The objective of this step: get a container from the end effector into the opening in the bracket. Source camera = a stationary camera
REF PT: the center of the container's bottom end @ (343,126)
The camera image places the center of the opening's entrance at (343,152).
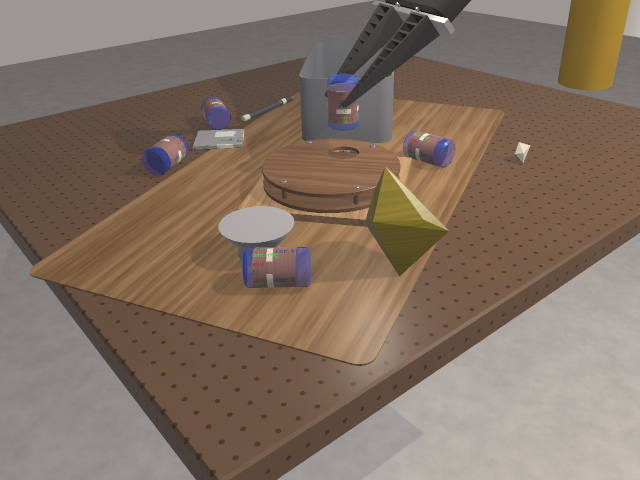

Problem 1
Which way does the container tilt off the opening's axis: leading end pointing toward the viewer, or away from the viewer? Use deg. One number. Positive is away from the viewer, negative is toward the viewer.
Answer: 0.1
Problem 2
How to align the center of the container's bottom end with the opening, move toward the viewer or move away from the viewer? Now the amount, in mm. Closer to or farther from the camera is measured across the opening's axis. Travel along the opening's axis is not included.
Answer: Unclear from this view: somewhere between 10.0 mm toward and 2.0 mm away. A closer look or another angle would help.
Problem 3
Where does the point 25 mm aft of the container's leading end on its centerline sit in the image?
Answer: (343,102)
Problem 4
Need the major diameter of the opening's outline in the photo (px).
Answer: 32
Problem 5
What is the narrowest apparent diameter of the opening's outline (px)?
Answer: 12
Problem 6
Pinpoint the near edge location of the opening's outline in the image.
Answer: (343,158)
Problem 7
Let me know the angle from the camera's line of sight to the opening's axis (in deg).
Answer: 67.7
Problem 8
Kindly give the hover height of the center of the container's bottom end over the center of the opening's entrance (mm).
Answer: 28.9
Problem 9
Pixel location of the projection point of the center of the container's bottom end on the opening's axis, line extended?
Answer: (343,126)
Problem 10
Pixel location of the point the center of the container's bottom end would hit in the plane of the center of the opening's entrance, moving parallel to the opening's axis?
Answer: (343,152)
